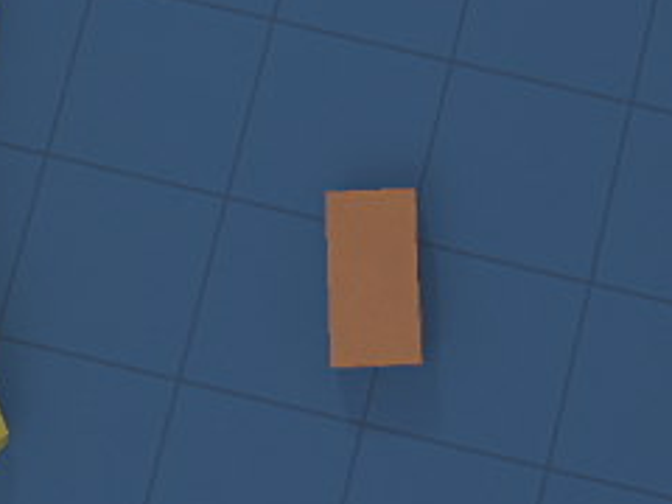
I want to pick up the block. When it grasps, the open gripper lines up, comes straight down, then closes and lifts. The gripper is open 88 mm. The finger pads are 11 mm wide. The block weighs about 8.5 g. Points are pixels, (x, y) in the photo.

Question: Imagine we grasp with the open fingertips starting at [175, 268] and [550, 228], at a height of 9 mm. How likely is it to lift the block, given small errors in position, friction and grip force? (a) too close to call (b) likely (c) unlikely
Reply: a
